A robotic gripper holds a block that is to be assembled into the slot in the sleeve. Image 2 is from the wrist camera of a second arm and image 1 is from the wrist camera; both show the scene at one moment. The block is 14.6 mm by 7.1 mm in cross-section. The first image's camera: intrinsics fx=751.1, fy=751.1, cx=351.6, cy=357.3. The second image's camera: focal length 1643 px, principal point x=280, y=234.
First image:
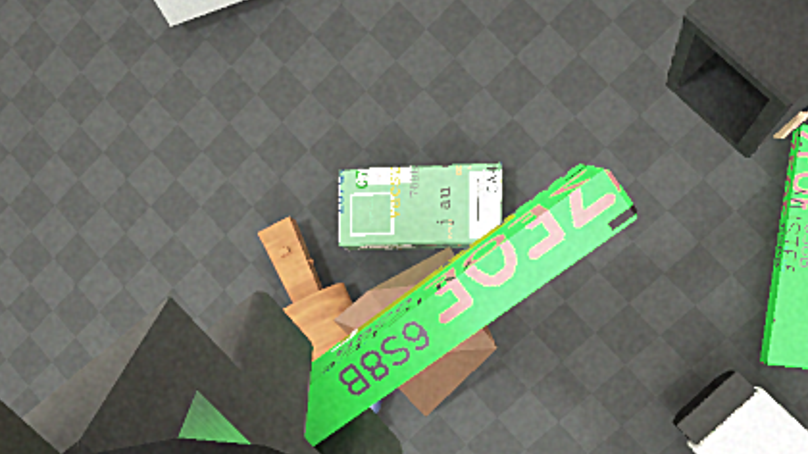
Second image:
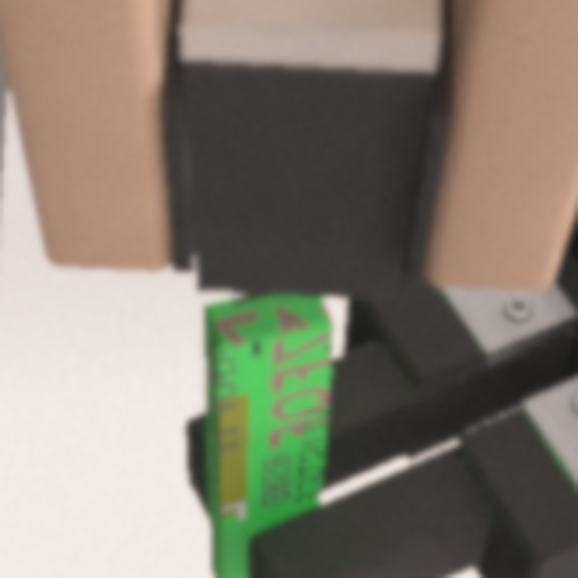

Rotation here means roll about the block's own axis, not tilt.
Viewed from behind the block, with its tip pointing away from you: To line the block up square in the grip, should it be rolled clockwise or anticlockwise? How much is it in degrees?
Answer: 9.3 degrees clockwise

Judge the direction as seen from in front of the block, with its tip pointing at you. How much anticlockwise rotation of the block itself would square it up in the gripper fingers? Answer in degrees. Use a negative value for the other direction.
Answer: +9.3

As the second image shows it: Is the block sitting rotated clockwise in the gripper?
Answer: yes

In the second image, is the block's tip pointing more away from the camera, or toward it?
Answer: toward
